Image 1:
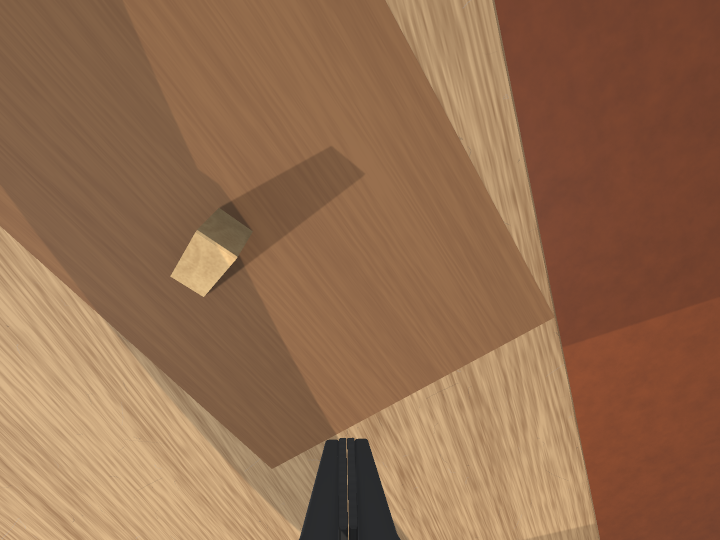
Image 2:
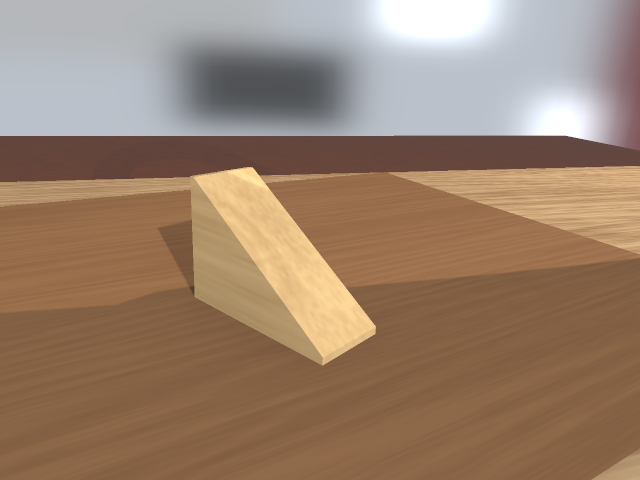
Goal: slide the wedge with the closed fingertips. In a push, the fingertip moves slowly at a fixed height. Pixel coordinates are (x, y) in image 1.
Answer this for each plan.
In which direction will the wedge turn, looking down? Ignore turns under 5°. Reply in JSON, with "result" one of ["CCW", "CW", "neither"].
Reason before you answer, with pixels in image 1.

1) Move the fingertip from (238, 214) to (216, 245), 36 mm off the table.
Center of mass: (212, 252)
The line of the push goes through the center of mass.
That leaves almost no lever to turn it.
Answer: {"result": "neither"}
